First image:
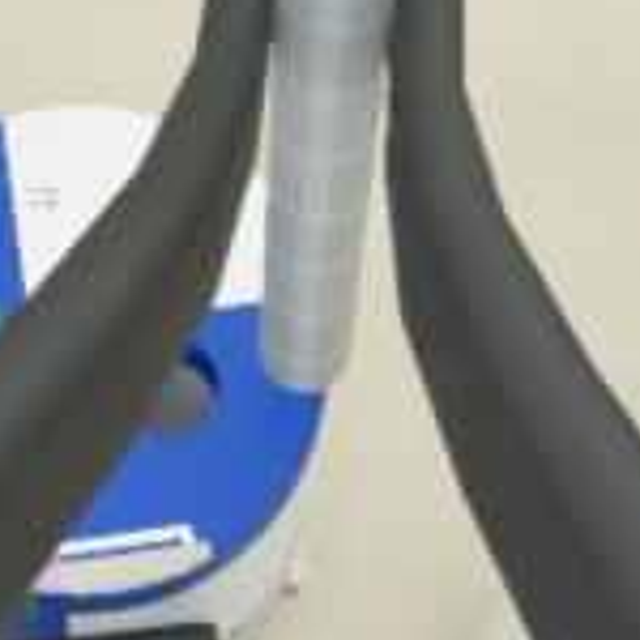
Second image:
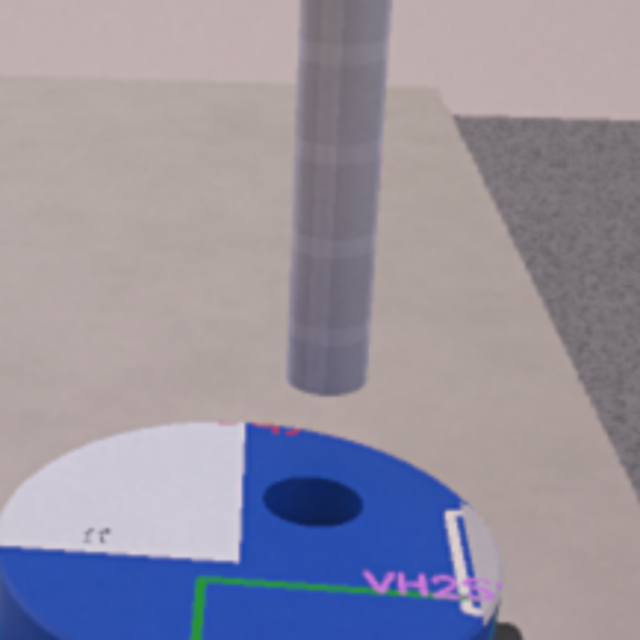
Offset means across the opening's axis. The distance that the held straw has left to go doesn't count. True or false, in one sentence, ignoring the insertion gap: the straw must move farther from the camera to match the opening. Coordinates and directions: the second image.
False, it must not move farther from the camera.
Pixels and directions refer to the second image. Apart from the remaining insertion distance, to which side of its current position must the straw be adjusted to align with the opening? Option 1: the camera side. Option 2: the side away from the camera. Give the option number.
1
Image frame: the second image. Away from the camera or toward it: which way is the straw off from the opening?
away
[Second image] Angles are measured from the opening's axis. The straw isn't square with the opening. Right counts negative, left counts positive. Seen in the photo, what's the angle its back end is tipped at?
2°
